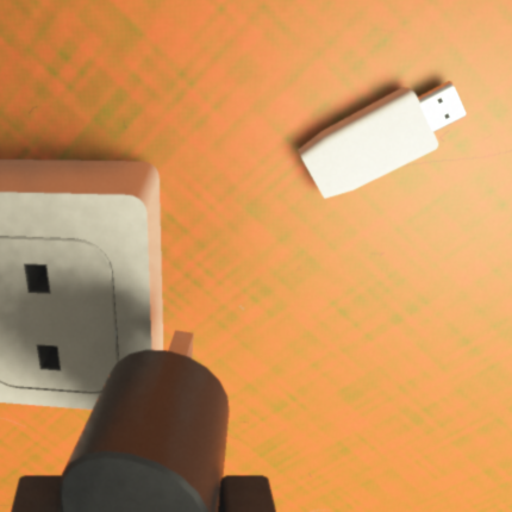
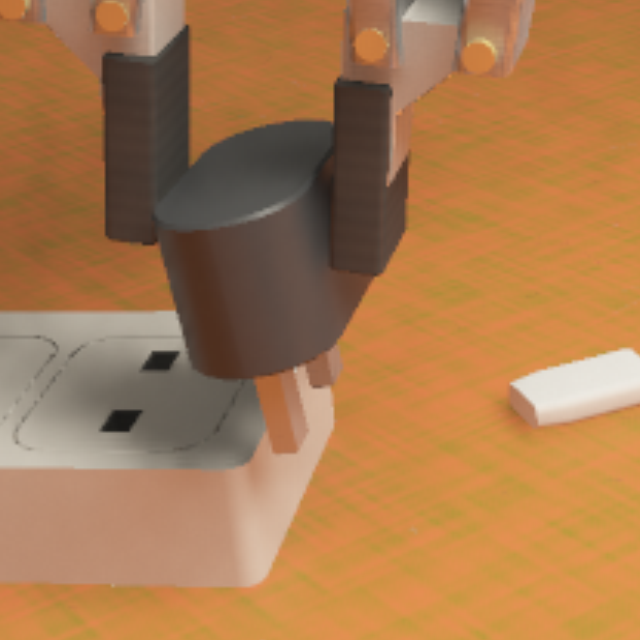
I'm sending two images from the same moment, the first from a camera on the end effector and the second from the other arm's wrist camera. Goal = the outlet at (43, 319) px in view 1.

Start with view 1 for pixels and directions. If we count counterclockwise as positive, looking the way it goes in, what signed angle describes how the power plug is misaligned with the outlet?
-2°
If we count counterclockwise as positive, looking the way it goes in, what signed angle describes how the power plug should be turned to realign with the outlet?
2°
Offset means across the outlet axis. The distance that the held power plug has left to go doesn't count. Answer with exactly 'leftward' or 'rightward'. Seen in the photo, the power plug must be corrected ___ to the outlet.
leftward
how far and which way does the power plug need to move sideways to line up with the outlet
34.5 mm left
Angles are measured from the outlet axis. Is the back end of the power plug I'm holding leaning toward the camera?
No.
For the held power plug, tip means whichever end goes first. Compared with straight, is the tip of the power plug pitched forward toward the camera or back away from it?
The tip is pitched forward toward the camera.
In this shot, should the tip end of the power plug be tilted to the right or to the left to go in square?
It should be tilted to the left.
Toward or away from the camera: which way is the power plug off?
Away from the camera
